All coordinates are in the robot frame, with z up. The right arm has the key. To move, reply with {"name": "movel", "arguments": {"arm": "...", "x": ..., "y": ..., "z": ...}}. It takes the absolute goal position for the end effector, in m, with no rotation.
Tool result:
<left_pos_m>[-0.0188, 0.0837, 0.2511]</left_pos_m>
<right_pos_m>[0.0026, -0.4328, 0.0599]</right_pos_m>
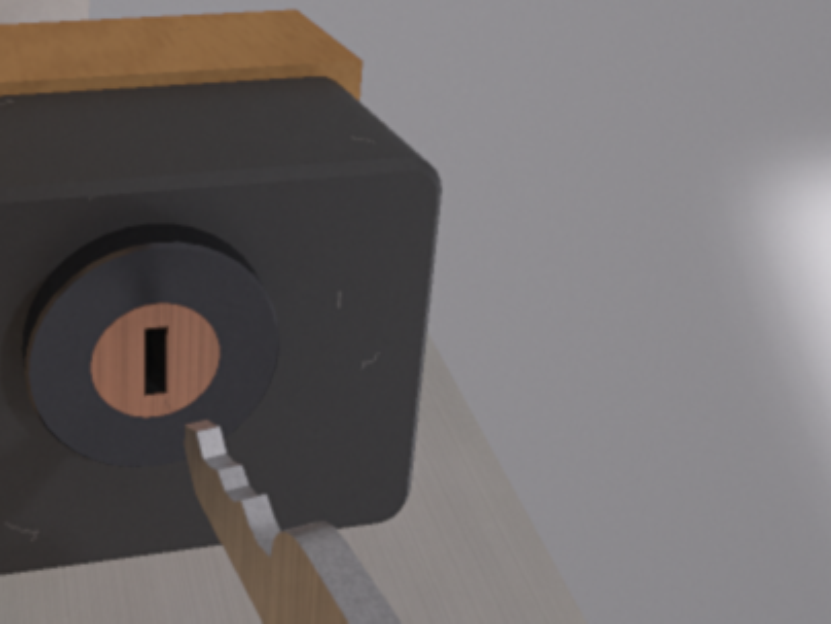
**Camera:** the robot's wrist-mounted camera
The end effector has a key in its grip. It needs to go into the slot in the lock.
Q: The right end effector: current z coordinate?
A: 0.0599
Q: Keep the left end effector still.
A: {"name": "movel", "arguments": {"arm": "left", "x": -0.0188, "y": 0.0837, "z": 0.2511}}
